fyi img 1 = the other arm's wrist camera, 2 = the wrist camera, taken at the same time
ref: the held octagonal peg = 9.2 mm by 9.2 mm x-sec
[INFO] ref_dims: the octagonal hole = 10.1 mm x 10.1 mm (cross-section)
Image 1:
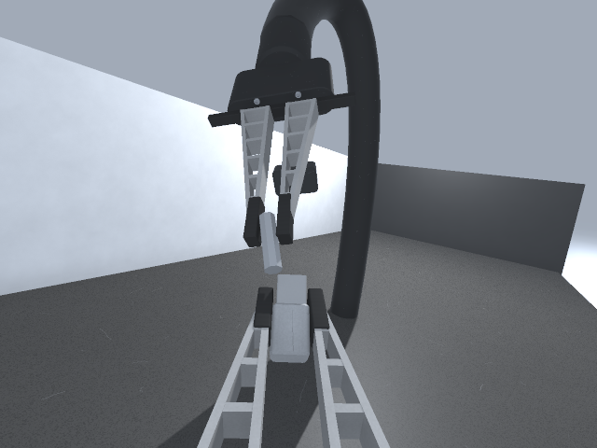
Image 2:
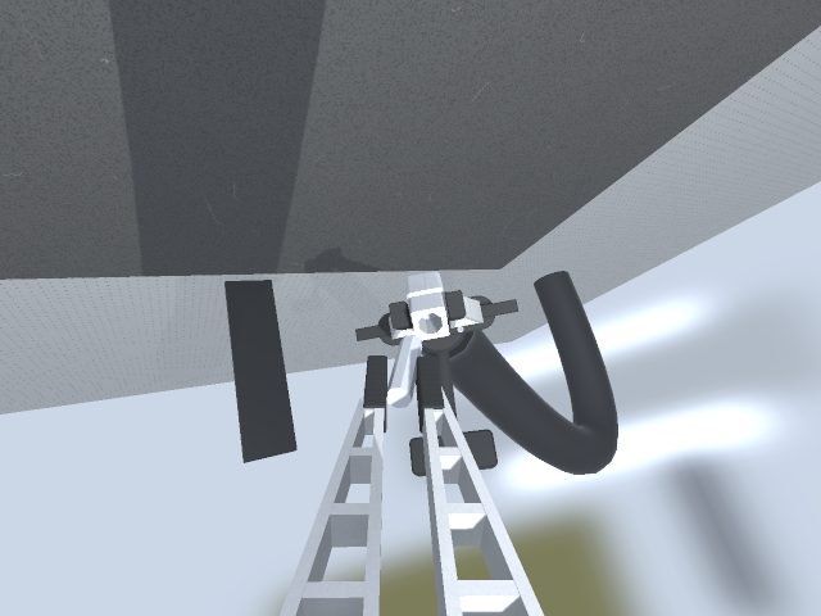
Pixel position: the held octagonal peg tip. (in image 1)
(273, 270)

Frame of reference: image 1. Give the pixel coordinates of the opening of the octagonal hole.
(291, 280)

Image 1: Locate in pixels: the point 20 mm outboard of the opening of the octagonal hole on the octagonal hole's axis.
(292, 248)

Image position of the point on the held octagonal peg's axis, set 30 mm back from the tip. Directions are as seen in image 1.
(267, 223)

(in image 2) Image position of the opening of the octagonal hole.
(430, 324)

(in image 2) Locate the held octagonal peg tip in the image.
(411, 344)

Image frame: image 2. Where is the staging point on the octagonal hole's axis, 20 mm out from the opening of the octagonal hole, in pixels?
(434, 349)

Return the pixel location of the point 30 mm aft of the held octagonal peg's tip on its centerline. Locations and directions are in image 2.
(400, 388)

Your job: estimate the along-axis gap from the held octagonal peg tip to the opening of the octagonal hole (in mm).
2.6 mm

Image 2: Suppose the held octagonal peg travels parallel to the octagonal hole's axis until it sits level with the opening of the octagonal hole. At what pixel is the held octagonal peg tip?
(411, 341)

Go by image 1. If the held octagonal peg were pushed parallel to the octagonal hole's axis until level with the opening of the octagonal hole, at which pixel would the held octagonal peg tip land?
(273, 274)

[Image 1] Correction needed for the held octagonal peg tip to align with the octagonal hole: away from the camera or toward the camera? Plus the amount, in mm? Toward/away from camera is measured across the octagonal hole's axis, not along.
away, 6.5 mm

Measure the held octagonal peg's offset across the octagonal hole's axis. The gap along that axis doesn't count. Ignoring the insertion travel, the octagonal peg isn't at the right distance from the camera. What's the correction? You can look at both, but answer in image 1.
Move it farther from the camera.

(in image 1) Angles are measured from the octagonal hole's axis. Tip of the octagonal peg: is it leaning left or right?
Right.

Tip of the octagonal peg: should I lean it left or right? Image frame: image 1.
Left.

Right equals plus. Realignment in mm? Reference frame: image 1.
10.0 mm

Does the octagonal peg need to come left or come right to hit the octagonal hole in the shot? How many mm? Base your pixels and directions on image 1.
Right, 10.0 mm
